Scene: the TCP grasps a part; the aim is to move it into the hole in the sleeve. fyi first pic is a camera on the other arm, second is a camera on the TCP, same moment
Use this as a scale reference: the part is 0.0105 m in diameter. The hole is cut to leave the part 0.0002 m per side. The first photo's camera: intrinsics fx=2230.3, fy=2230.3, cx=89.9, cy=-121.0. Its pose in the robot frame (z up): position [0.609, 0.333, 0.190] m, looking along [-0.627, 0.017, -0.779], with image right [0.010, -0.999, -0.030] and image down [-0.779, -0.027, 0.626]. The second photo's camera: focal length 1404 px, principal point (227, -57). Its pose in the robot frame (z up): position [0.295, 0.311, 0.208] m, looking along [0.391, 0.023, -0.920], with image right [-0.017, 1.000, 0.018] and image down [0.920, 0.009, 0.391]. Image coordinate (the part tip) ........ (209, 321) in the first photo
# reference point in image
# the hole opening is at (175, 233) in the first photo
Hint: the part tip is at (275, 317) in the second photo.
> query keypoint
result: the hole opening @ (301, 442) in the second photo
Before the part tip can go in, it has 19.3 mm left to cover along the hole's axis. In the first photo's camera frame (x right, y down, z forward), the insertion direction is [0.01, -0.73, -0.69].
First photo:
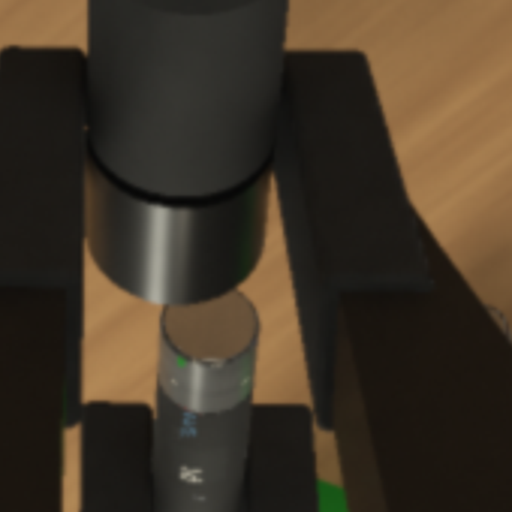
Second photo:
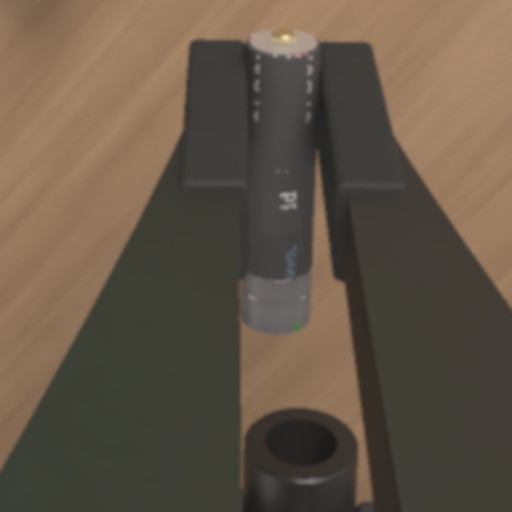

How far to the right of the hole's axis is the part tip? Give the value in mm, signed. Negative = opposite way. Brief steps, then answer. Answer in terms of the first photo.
Tip at (209, 321), hole at (175, 233)
Gap along the axis ≈ 19.3 mm
Pushed straight in, it lands at (218, 204)
Its miss has a component of 41.5 px right
Scale that way ≈ 10.29 px/mm
Offset = 41.5 / 10.29 = 4.0 mm
Answer: 4.0

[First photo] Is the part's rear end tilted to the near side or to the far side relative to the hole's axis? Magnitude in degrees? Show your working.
Tip at (209, 321)
30 mm back along its center line: (197, 472)
If it were straight, that would be at (198, 477)
The difference has a component of 5.4 px to the far side
At about 7.76 px/mm, that's 5.4 / 7.76 = 0.7 mm
Its rear end leans asin(0.7 / 30) = 1° that way, so its tip points to the near side
Answer: Far side, 1°

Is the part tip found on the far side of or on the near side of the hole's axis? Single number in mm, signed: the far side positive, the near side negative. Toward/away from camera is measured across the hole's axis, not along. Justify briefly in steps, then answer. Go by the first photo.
The first photo: tip at (209, 321), hole at (175, 233)
The second photo: tip at (275, 317), hole at (301, 442)
Let g be the gap along the axis, d the offset away from the first photo's camera, and s the offset to the right in the first photo
s ≈ 4.0 mm
In the first photo it looks 8.8 mm out along the axis: 0.61 g - 0.79 d + 0.01 s = 8.8
In the second photo it looks 17.3 mm out along the axis: 0.79 g + 0.61 d - 0.09 s = 17.3
Solving: g = 19.4 mm, d = 3.9 mm
Answer: 3.9
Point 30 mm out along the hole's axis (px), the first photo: (165, 408)
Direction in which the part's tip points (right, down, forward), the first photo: [0.01, -0.71, -0.70]
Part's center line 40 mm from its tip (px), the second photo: (282, 67)
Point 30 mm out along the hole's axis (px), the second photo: (307, 268)
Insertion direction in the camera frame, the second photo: [-0.02, 0.95, 0.32]
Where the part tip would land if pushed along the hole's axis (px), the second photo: (271, 426)
